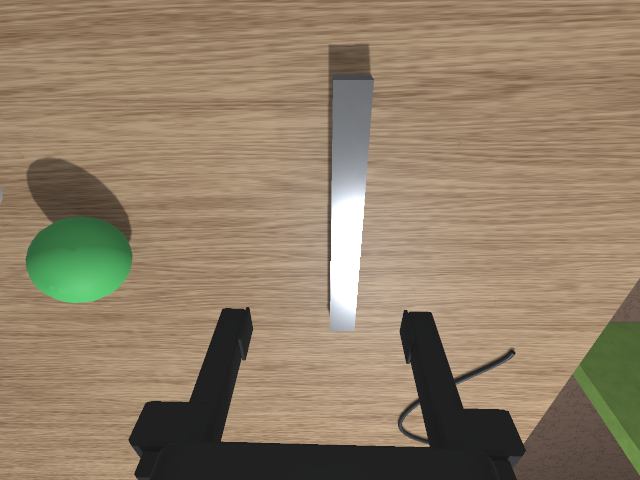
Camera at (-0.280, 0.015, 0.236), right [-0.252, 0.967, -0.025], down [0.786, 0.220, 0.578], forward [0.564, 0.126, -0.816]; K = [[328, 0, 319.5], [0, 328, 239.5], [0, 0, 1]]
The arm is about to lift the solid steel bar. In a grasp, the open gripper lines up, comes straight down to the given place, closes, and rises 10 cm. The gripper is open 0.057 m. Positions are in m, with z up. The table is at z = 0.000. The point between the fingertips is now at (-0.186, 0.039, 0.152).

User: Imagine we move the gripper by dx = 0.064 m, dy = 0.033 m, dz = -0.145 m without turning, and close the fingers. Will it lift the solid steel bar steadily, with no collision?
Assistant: Yes.

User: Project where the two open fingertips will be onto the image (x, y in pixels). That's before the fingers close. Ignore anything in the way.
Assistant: (312, 243) and (378, 244)
